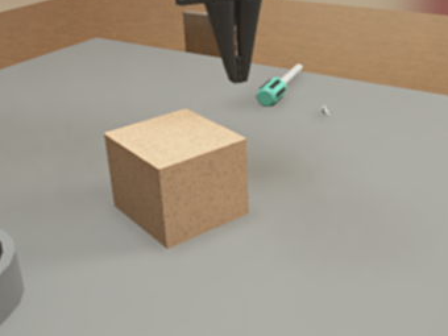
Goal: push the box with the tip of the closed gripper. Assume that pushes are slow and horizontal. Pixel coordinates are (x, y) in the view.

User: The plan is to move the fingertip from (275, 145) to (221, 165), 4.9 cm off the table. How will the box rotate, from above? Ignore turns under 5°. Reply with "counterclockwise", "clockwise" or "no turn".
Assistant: clockwise
